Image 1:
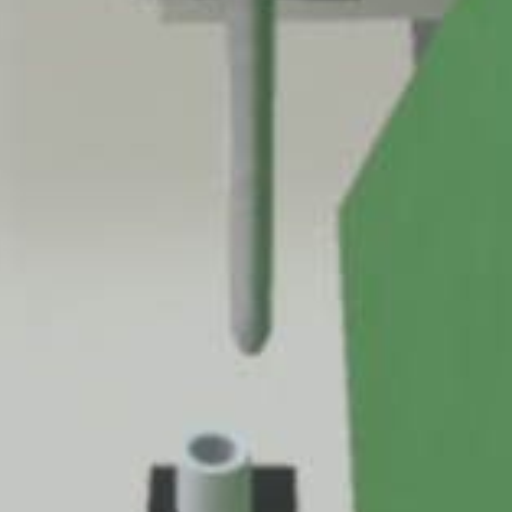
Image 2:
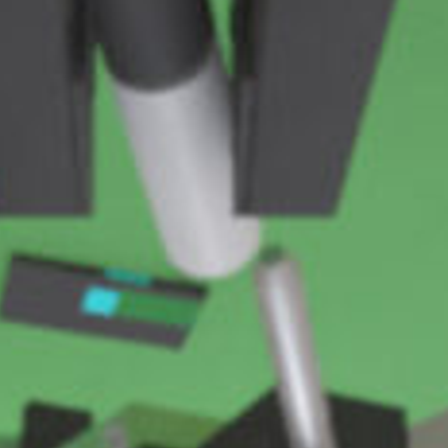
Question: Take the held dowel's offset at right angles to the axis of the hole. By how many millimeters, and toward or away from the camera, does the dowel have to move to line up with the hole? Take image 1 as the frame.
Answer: 3.9 mm toward the camera.
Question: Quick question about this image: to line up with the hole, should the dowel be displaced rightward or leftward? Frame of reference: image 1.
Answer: It should be displaced leftward.
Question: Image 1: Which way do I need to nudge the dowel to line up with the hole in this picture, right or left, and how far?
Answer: Left, 4.2 mm
